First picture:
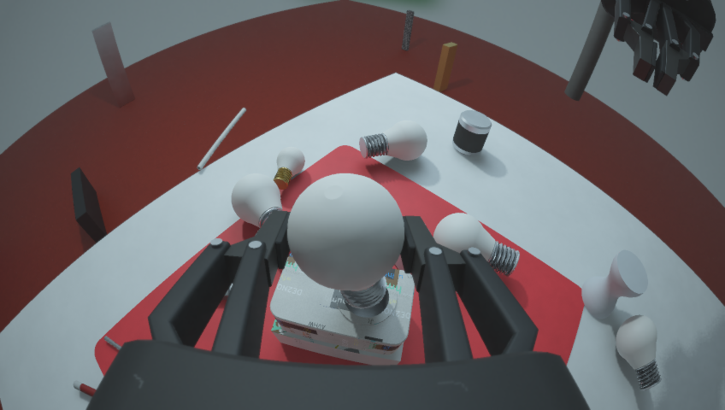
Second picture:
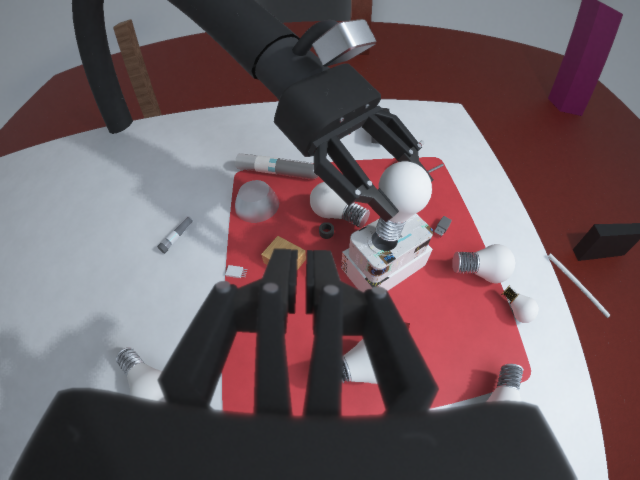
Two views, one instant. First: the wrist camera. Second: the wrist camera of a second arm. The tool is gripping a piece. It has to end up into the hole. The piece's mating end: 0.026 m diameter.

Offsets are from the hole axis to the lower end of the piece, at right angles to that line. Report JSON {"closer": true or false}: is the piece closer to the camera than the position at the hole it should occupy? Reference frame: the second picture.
{"closer": false}
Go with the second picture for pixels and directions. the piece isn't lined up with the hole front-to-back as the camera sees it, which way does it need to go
forward, toward the camera
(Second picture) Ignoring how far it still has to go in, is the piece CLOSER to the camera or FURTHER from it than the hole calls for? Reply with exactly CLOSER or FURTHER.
FURTHER
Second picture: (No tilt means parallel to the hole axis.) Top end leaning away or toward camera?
away
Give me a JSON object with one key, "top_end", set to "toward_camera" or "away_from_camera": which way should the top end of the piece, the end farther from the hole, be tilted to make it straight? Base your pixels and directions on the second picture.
{"top_end": "toward_camera"}
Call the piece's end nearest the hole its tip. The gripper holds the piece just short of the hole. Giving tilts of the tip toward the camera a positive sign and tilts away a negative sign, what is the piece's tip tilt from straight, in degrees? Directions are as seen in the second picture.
+10°
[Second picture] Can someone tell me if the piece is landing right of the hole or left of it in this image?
It's landing right of it.
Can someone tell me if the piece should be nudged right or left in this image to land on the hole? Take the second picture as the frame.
It should be nudged left.
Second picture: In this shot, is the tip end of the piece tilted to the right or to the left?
It's tilted to the left.
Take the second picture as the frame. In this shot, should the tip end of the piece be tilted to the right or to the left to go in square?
It should be tilted to the right.
